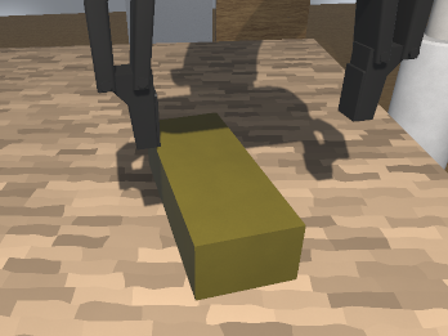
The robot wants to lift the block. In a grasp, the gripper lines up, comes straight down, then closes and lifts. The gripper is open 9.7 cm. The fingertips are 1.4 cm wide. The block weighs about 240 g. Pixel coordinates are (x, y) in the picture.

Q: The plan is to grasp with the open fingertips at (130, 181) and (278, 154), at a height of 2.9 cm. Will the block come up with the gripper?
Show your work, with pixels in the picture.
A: Way in: clear.
The fingers overlap it by 0.7 cm from their tips.
Width at the pads: 5.4 cm
Once gripped, the pads press on it head-on.
Weight: about 240 g
Center of mass: (208, 187), 0.5 cm horizontally from the middle of where it's gripped
The pads can hold that.
Answer: Yes.
